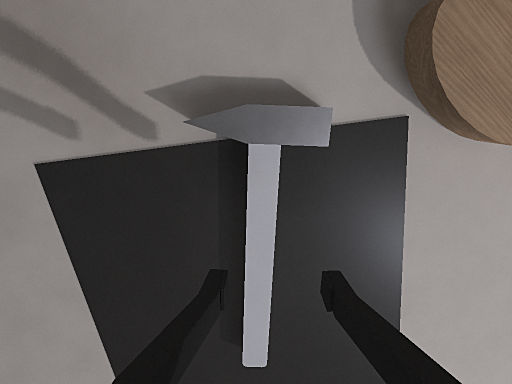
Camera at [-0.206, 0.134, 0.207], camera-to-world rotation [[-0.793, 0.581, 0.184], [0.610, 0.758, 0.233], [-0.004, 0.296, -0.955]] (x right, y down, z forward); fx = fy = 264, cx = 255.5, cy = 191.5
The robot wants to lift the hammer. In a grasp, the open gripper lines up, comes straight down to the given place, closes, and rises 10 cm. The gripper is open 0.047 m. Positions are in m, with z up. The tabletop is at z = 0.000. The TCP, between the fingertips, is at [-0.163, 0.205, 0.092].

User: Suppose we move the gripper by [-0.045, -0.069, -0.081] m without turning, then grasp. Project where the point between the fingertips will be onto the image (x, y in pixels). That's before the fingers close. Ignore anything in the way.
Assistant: [260, 110]

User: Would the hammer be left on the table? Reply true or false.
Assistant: true
